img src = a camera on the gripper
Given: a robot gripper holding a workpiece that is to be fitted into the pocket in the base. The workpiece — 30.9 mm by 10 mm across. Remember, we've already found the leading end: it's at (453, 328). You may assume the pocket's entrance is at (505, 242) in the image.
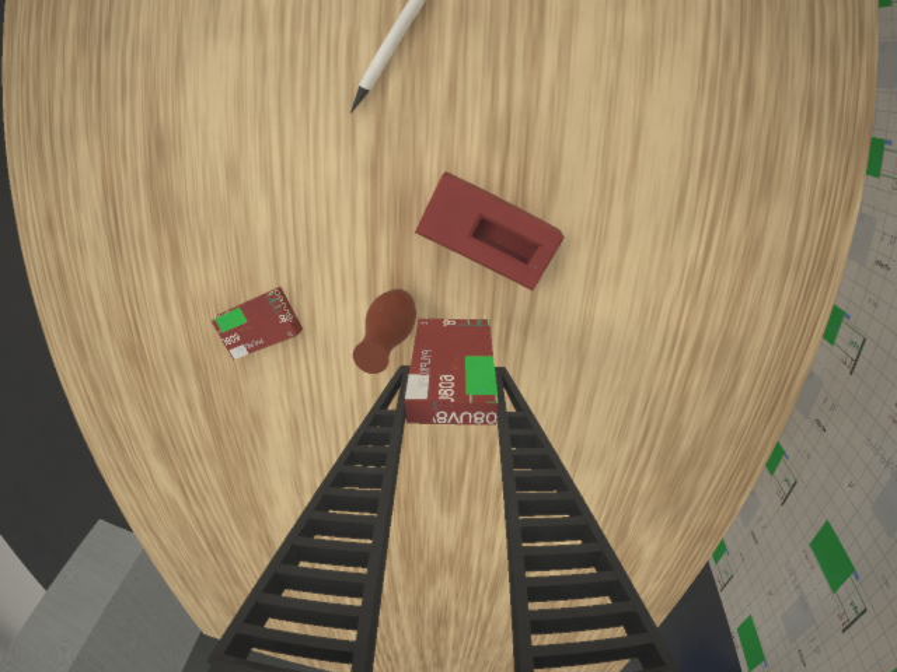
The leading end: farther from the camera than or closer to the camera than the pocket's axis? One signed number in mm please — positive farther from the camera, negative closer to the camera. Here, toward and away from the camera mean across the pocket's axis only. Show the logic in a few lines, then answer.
Leading end at (453, 328), pocket at (505, 242)
Gap along the axis ≈ 41.0 mm
Pushed straight in, it lands at (460, 294)
Its miss has a component of 56.6 px farther from the camera
Scale that way ≈ 1.86 px/mm
Offset = 56.6 / 1.86 = 30.4 mm
=> +30.4
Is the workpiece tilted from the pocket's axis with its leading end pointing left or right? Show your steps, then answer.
Leading end at (453, 328)
50 mm back along its center line: (451, 401)
If it were straight, that would be at (440, 392)
The difference has a component of 11.9 px right
At about 2.9 px/mm, that's 11.9 / 2.9 = 4.1 mm
Its rear end leans asin(4.1 / 50) = 5° that way, so its leading end points left
=> left
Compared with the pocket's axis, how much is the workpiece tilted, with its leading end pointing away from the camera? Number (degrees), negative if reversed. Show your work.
If it were straight, the workpiece would be seen about 26° from end-on
It's seen about 30° from end-on
Its rear end leans 30 - 26 = 4° farther from the camera, so its leading end points closer to the camera
=> -4
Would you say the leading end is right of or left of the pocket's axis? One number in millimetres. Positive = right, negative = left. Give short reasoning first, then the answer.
Leading end at (453, 328), pocket at (505, 242)
Gap along the axis ≈ 41.0 mm
Pushed straight in, it lands at (460, 294)
Its miss has a component of 38.8 px left
Scale that way ≈ 1.97 px/mm
Offset = 38.8 / 1.97 = 19.7 mm
=> -19.7
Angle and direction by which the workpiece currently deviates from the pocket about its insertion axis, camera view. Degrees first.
25° counterclockwise
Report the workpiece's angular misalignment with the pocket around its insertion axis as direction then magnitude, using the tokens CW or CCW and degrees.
CCW 25
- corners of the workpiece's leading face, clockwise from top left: (418, 318), (489, 319), (488, 339), (419, 338)
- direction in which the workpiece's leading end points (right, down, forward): [0.02, -0.51, 0.86]
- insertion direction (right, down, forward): [0.10, -0.45, 0.89]
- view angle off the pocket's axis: 15 degrees
